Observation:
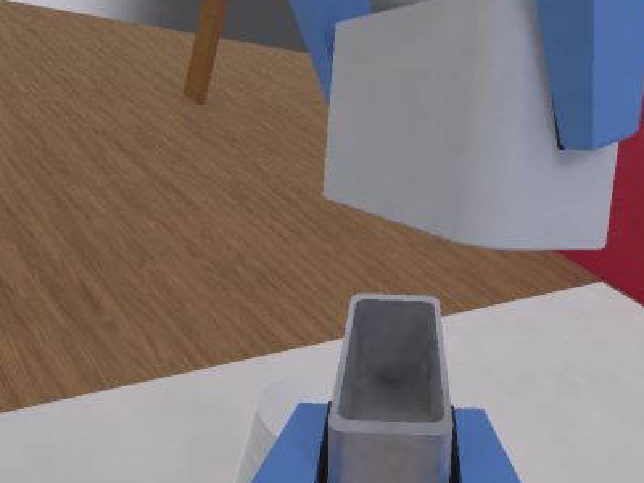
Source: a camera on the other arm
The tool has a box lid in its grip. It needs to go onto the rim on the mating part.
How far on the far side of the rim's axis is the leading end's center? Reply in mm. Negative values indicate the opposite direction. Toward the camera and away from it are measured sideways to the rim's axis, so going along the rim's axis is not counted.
-0.1
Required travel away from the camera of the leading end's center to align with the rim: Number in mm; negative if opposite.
0.1
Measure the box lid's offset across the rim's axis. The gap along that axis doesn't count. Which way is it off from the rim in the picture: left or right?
Right
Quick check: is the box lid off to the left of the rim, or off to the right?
It's off to the right.
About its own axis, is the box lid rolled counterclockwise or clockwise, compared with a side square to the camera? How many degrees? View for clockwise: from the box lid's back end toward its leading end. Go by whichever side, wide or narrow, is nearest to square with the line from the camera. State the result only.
Counterclockwise, 33 deg
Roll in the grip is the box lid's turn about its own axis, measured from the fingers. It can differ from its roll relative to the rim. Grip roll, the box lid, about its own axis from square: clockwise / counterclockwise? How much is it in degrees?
Clockwise, 4 deg
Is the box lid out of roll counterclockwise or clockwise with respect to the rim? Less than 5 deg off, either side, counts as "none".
Counterclockwise
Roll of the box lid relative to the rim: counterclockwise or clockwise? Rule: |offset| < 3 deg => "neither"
Counterclockwise
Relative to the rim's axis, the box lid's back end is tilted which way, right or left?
Right
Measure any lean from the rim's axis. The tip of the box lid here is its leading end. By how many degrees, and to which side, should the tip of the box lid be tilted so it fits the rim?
3° to the right
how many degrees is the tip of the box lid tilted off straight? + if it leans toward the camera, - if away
+10°
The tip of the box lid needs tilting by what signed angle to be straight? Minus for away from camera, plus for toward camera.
-10°
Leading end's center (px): (444, 217)
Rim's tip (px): (393, 350)
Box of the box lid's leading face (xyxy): [313, 194, 623, 250]
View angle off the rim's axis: 62 deg
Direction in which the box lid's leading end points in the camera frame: [-0.09, 0.99, 0.12]
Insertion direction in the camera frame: [-0.03, 0.96, 0.29]
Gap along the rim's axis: 24.7 mm
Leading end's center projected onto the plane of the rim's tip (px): (436, 353)
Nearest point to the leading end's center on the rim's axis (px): (398, 215)
